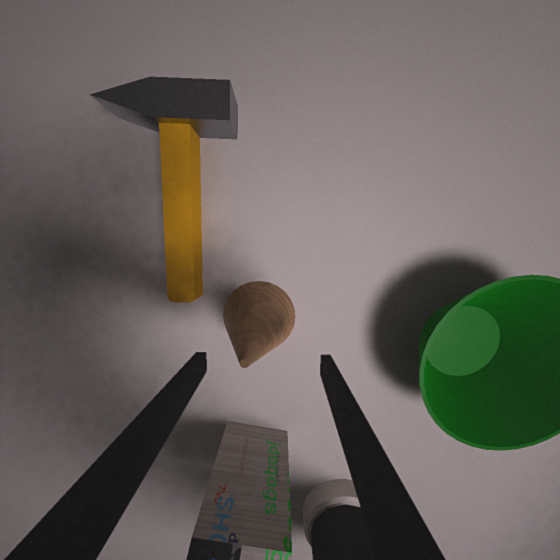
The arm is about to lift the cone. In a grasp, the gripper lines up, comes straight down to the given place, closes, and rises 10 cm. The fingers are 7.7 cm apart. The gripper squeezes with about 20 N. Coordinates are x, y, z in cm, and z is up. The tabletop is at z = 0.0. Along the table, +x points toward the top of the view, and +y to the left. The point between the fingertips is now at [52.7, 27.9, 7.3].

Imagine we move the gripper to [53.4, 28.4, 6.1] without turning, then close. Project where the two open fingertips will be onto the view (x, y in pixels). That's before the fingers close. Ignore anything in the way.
[205, 343] and [310, 345]

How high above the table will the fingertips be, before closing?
6.1 cm

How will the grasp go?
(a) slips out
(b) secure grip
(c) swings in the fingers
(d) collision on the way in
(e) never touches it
b

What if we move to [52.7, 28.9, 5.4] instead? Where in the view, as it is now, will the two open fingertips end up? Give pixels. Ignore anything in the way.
[203, 347] and [303, 349]

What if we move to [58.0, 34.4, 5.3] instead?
[125, 279] and [229, 281]

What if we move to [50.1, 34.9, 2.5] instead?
[152, 358] and [235, 359]

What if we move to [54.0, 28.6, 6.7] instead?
[199, 339] and [309, 341]
